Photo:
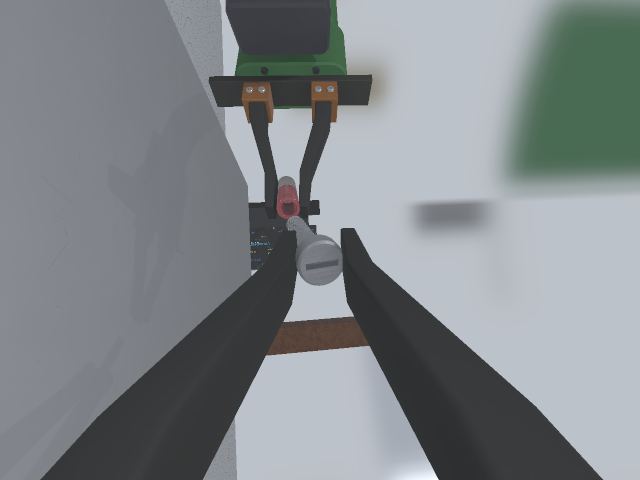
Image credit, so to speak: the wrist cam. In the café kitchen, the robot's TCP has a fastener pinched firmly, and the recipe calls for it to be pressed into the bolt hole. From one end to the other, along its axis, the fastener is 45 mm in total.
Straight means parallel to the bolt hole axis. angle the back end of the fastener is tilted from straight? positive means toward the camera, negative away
+5°
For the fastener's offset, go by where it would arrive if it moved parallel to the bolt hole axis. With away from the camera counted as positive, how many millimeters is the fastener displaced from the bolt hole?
-3 mm
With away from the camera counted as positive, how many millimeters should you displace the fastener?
3 mm
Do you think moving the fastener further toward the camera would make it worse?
Yes
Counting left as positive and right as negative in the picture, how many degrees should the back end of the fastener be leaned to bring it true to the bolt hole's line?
9°
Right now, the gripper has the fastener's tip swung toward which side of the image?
Left
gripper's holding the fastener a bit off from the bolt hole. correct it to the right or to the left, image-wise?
to the left
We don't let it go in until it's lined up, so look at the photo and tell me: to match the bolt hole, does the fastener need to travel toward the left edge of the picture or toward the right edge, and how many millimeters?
Toward the left edge, 3 mm
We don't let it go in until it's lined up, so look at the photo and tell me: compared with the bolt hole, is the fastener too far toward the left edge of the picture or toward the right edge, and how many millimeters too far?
Toward the right edge, 3 mm
